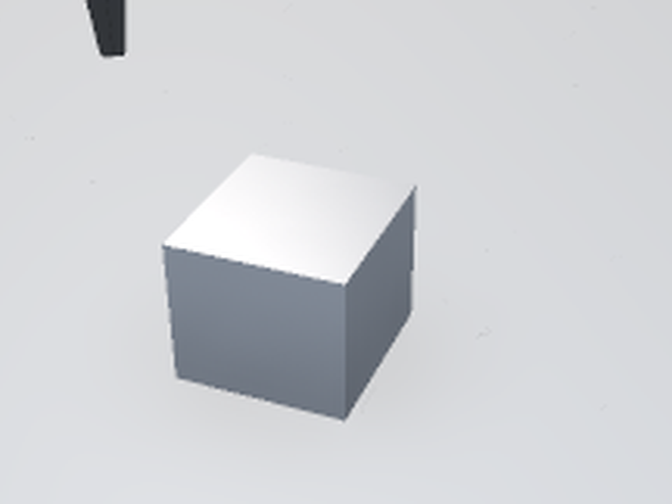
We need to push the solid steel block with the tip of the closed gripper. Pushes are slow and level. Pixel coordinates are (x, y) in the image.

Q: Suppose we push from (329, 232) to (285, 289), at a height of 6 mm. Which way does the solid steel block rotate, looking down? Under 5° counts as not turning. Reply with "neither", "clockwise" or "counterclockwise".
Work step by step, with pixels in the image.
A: In the image, it goes mostly down.
The center of mass is at (295, 281). Projected to the push's height, it's at (297, 325).
The push's line passes left of the center of mass.
Pushing down, left of the center of mass, turns it counterclockwise.
Answer: counterclockwise
